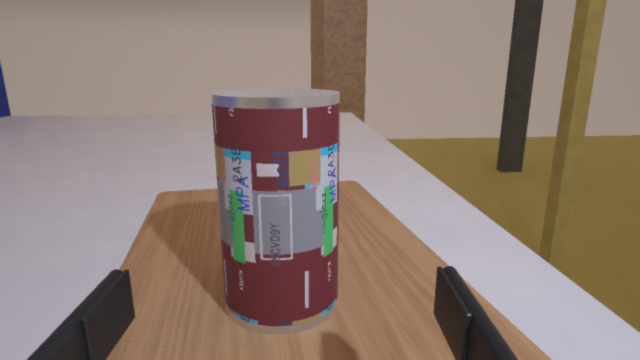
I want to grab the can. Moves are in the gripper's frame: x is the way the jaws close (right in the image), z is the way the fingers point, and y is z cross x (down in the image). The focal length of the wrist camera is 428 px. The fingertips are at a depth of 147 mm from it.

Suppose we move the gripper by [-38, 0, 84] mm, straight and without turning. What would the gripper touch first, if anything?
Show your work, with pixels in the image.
Path of the gripper's tip: [284, 291] to [223, 210]
Height above the table: 61 mm to 61 mm
After 85 mm, a finger hits the can at [328, 230].
Answer: The can
